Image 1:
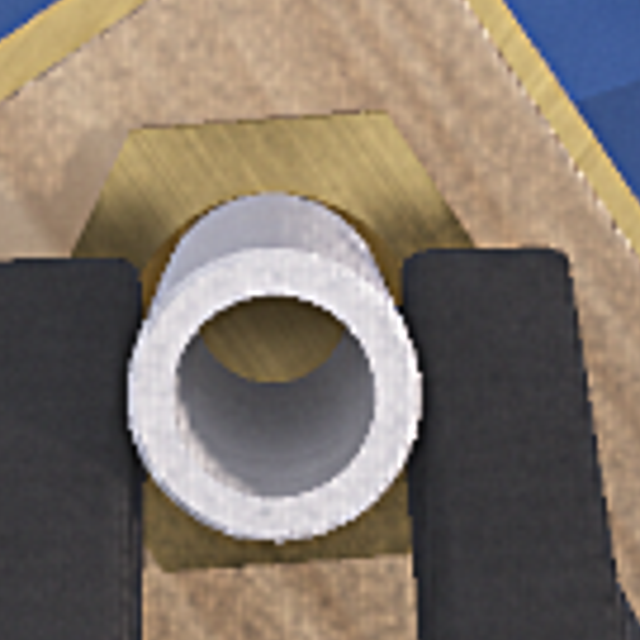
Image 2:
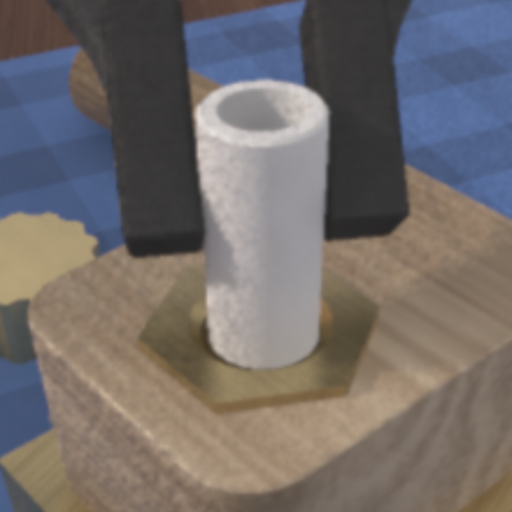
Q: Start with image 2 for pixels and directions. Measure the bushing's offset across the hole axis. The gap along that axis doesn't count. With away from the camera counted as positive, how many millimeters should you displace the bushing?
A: 2.5 mm
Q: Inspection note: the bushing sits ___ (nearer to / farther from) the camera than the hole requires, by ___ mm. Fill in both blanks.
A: Nearer to, 2.5 mm
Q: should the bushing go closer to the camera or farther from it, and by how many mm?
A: farther from the camera, 2.5 mm
